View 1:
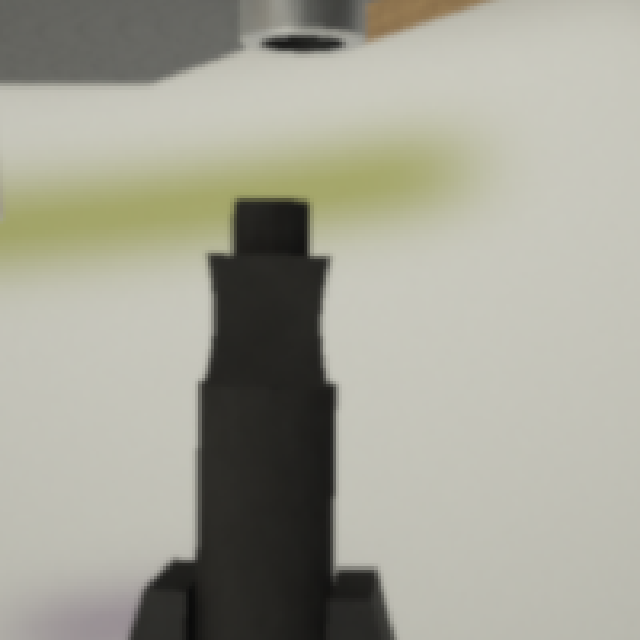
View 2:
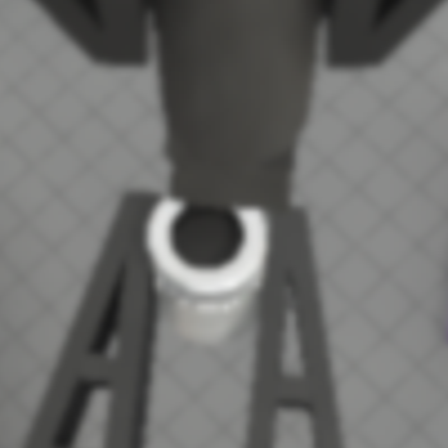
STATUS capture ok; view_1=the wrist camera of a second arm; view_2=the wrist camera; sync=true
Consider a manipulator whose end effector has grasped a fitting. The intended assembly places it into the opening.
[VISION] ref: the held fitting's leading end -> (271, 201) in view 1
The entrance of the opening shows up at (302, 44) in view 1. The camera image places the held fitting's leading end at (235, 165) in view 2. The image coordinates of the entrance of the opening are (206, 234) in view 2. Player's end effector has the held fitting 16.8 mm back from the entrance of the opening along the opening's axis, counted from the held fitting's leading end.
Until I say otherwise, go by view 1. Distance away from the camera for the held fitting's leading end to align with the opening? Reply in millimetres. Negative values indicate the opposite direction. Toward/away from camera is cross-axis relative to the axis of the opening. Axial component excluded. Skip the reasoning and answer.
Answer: -2.4
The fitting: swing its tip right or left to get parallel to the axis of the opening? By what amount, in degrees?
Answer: left, 1°
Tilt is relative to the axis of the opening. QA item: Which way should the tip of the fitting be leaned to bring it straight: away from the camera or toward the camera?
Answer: The tip should be leaned 2° toward the camera.
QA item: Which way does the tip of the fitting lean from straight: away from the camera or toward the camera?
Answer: The tip leans 2° away from the camera.
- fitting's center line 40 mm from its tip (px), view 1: (264, 567)
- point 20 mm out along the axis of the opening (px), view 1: (303, 230)
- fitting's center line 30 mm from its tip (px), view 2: (236, 51)
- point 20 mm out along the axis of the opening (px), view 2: (201, 171)
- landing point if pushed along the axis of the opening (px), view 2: (237, 218)
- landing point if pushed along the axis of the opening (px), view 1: (272, 48)
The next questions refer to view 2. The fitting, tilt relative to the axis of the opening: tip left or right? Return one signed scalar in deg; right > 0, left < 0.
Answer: -1
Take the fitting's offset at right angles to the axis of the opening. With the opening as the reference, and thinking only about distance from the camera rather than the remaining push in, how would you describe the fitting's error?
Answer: Further from the camera than the target
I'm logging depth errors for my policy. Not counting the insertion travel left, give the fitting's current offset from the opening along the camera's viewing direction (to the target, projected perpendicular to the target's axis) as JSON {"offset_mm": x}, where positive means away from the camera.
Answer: {"offset_mm": 1.7}
